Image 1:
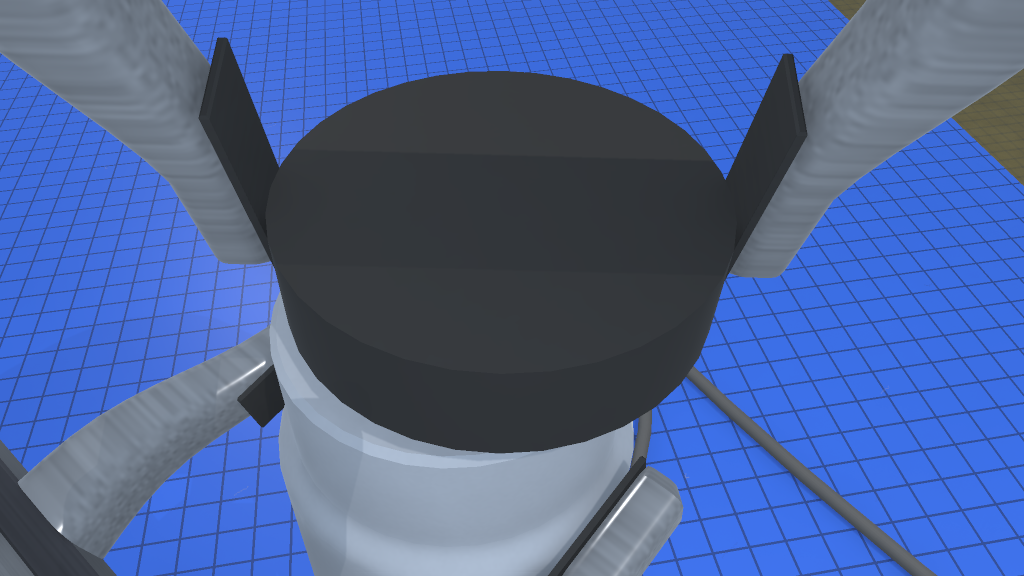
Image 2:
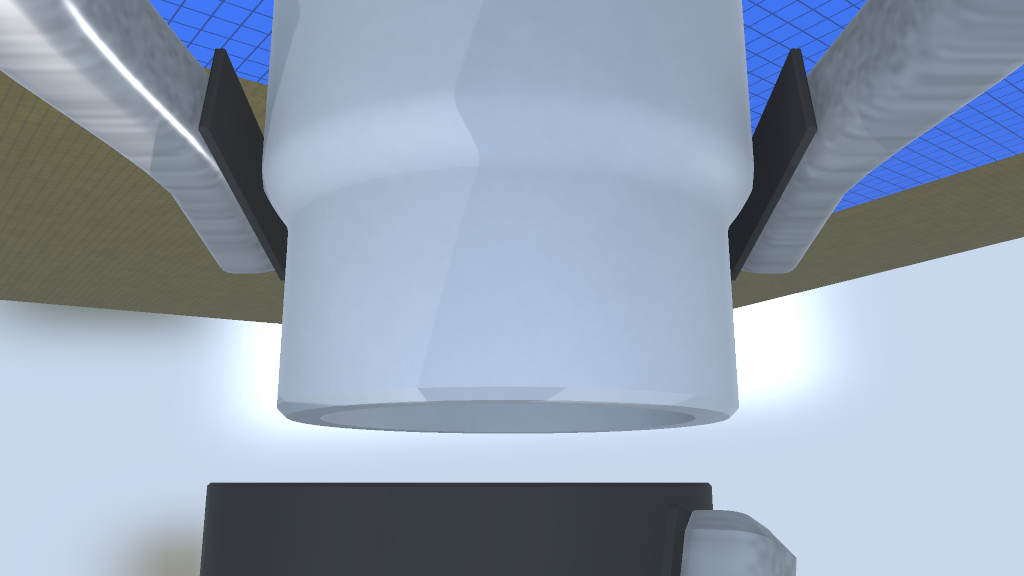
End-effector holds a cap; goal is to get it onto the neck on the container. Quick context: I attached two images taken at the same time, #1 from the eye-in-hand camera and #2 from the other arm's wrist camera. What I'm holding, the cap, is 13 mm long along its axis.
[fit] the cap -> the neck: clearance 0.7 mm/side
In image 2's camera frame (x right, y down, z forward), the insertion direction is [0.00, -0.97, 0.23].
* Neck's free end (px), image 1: (454, 306)
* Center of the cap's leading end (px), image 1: (500, 275)
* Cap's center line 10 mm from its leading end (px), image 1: (501, 214)
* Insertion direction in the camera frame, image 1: [-0.03, 0.70, 0.71]
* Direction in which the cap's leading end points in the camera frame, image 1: [-0.03, 0.70, 0.71]
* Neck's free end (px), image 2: (507, 421)
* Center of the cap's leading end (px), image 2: (463, 482)
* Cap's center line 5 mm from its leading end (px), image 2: (463, 530)
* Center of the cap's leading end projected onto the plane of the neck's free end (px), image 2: (464, 423)
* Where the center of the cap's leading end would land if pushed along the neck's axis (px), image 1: (499, 310)

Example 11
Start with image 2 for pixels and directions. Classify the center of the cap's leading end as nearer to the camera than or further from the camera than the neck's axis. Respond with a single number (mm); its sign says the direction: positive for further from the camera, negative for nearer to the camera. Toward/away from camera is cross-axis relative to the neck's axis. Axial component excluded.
3.5

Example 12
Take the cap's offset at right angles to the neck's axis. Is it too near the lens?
No

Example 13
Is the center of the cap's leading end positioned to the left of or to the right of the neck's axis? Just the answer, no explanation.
Left

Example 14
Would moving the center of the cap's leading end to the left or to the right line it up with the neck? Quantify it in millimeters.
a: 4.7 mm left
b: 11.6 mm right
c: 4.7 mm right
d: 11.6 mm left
c
